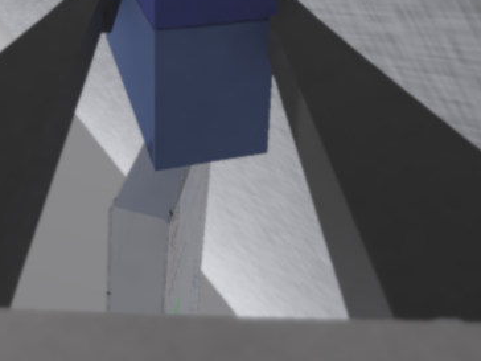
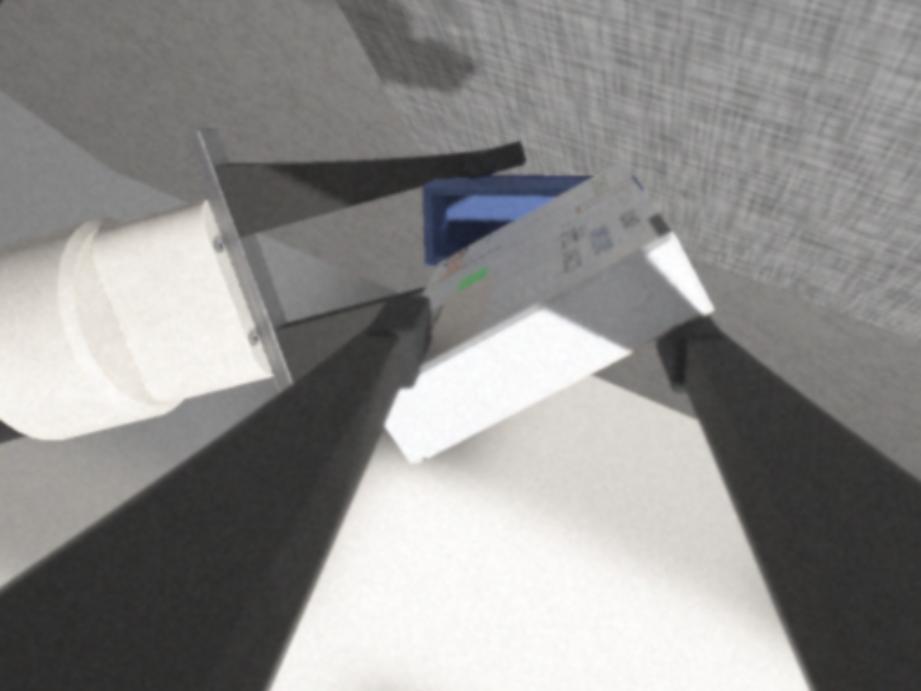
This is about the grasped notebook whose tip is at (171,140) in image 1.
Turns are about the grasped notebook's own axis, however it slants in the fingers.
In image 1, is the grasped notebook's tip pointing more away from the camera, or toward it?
toward
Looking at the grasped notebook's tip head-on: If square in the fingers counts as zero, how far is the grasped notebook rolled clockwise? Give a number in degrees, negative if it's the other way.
30
